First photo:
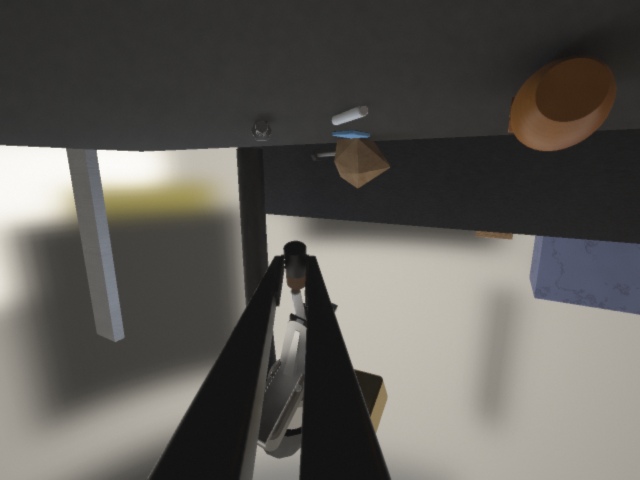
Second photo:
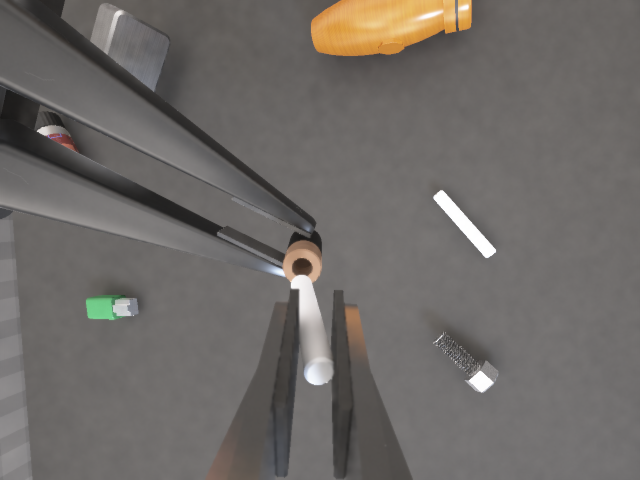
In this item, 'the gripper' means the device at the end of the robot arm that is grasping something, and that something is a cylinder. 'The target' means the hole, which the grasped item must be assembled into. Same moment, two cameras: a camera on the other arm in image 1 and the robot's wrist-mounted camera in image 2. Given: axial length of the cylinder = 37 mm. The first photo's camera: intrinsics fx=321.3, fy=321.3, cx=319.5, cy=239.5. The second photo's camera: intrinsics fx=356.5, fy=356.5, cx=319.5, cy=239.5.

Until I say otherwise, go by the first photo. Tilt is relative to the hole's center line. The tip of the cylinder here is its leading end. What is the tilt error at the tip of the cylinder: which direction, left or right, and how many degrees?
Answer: Left, 4°

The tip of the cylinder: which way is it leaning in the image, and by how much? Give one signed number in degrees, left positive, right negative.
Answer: 4°

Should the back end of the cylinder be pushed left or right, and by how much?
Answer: Left, 4°

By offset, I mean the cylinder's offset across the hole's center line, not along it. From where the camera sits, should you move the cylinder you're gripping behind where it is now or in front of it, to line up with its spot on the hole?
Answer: In front

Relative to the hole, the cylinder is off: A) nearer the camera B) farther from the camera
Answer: B

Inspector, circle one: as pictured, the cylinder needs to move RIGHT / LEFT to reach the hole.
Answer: Right

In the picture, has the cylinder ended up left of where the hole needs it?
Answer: Yes

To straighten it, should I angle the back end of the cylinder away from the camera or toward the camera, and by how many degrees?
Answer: Toward the camera, 7 degrees
